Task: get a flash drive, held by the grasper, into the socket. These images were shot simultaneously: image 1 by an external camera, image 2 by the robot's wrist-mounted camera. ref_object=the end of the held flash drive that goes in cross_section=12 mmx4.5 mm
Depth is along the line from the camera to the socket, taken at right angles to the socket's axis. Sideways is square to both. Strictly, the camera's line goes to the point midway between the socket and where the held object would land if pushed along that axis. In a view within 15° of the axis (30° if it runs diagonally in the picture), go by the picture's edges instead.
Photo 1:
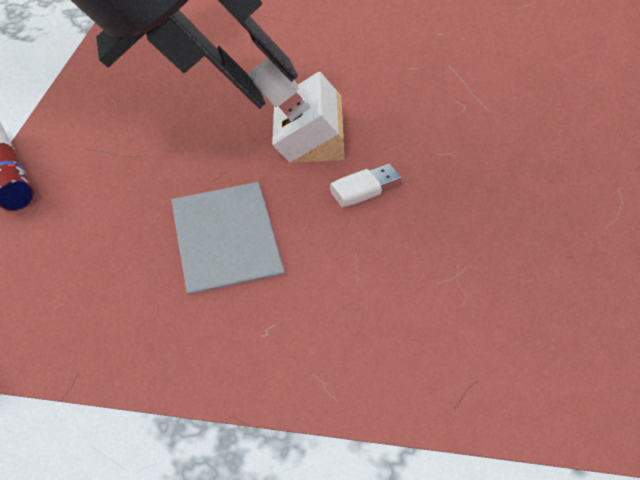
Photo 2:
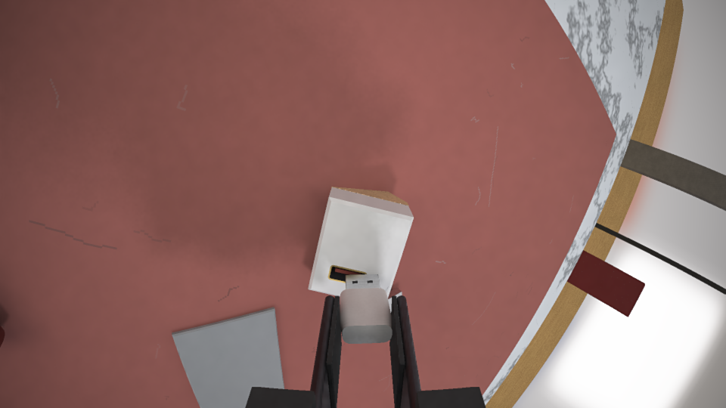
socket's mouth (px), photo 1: [291, 118]
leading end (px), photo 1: [300, 112]
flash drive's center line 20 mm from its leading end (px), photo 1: [276, 85]
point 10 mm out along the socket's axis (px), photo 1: [279, 105]
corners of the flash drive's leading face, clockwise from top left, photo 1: [289, 117], [308, 103], [310, 107], [291, 121]
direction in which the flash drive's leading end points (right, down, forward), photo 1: [0.55, 0.56, 0.62]
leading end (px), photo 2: [361, 279]
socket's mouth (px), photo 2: [347, 275]
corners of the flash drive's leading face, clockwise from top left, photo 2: [345, 274], [378, 273], [377, 284], [345, 285]
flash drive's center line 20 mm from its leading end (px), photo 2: [364, 310]
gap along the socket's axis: 0 mm
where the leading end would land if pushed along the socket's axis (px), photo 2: [361, 278]
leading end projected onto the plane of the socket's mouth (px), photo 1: [300, 113]

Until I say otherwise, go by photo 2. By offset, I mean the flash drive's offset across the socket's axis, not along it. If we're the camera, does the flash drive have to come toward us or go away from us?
toward us

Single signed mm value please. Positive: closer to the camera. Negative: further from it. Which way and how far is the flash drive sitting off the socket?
-1

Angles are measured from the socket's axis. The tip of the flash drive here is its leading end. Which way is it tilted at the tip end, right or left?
left

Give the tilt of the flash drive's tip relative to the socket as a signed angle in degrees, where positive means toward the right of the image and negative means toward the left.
-2.3°

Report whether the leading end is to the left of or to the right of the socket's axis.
right

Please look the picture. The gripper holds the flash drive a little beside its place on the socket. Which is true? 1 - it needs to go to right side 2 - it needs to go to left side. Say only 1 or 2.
2

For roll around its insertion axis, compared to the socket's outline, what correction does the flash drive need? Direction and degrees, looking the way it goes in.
Clockwise 14.5°

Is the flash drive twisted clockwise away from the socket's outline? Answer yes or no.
No

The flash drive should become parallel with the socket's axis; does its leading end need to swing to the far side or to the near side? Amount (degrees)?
1.5 deg to the far side
